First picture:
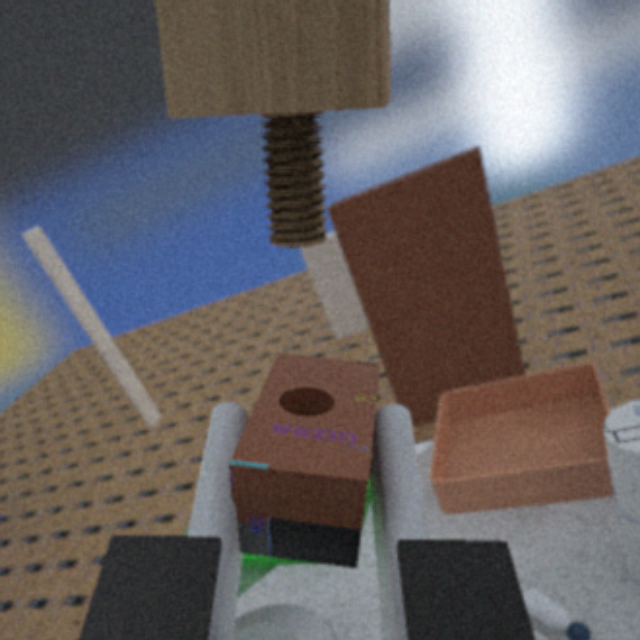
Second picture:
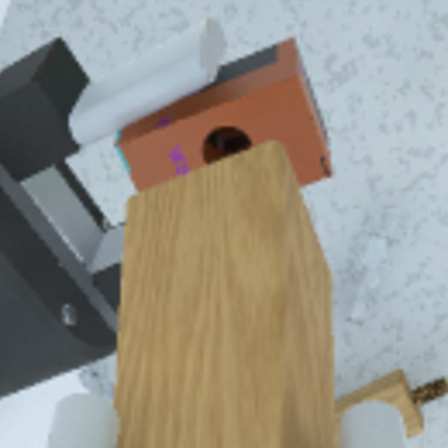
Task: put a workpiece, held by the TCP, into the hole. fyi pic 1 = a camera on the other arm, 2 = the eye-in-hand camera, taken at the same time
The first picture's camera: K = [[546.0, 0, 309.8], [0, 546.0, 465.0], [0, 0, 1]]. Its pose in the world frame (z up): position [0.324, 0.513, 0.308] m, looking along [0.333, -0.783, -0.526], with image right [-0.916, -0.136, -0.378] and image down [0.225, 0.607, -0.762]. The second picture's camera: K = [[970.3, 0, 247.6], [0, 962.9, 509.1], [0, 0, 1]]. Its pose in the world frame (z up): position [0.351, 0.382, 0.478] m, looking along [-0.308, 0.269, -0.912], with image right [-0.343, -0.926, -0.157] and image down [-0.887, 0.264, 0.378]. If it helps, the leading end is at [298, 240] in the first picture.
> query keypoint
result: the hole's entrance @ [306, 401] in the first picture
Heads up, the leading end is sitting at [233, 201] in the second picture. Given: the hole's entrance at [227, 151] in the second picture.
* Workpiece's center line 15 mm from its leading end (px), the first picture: [292, 136]
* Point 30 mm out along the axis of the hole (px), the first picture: [312, 241]
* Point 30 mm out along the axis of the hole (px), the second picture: [224, 220]
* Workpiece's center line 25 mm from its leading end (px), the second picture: [231, 259]
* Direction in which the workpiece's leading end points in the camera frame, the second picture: [0.00, -0.64, 0.77]
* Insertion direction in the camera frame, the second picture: [0.00, -0.71, 0.70]
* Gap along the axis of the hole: 29.2 mm
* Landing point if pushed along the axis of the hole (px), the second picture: [234, 134]
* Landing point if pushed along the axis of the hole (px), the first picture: [295, 392]
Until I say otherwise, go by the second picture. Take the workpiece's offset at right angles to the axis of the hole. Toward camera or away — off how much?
3.6 mm toward the camera.
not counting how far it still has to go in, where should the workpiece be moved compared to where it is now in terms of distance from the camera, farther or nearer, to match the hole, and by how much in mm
farther, 3.6 mm
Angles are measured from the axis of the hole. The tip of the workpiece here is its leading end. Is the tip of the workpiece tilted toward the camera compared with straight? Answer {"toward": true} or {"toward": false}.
{"toward": false}
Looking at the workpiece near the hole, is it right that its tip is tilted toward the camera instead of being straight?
No
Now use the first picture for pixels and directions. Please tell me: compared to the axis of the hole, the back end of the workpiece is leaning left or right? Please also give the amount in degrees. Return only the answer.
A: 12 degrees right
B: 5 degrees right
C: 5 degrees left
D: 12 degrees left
C
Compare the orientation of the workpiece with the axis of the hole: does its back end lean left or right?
Left
